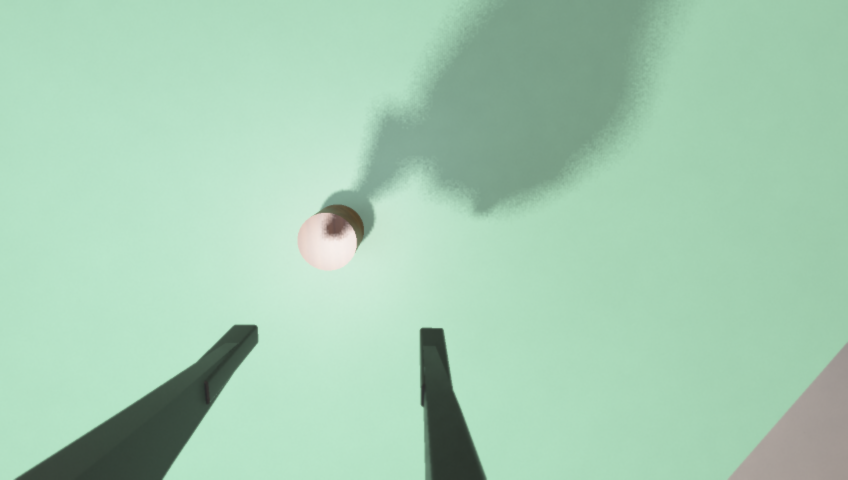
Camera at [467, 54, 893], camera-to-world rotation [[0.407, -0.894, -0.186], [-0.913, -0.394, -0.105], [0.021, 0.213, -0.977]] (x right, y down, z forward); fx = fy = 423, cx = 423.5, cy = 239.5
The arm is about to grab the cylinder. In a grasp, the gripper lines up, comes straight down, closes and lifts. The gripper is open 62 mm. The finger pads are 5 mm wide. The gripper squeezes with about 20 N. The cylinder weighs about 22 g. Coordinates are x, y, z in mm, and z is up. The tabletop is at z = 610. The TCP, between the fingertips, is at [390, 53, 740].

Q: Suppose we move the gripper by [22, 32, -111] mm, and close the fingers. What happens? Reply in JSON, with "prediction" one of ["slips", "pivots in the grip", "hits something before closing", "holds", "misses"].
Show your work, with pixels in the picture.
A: Open fingertips: [285, 207] and [384, 210]
Their height above the table: 19 mm
Way in: clear.
The fingers overlap it by 19 mm from their tips.
They meet a corner or a slope.
That's too steep for friction to hold.
Answer: {"prediction": "slips"}
